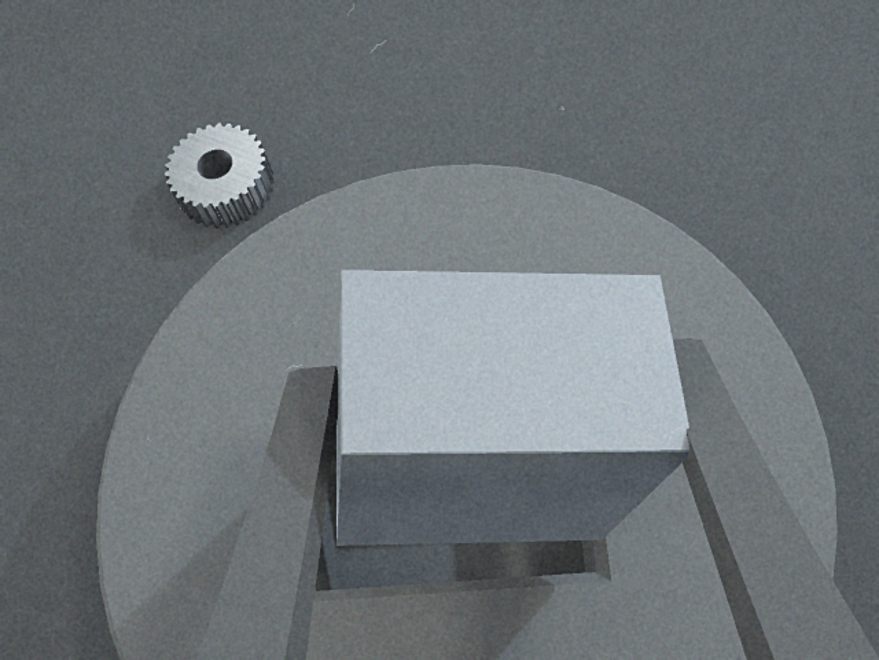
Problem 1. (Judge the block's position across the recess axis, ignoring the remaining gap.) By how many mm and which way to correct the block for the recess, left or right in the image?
3.6 mm left

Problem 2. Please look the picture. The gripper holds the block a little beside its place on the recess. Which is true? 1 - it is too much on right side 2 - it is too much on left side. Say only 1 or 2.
1

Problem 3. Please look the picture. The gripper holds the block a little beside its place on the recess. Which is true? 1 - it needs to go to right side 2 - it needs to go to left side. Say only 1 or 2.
2

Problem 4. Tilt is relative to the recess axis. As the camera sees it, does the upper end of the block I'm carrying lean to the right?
Yes
